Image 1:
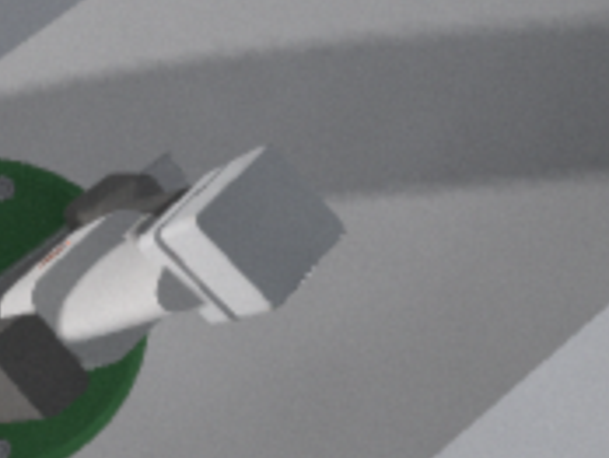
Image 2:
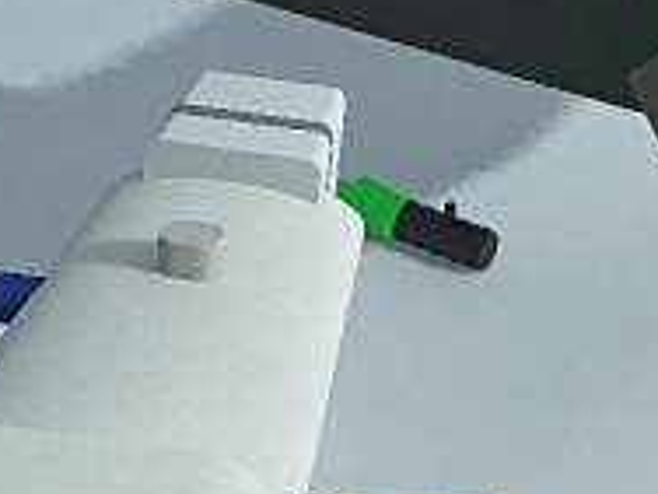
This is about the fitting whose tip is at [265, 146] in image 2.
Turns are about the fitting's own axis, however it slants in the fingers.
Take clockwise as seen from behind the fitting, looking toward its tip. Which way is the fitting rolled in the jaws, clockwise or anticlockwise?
clockwise
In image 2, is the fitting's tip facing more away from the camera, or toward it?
away
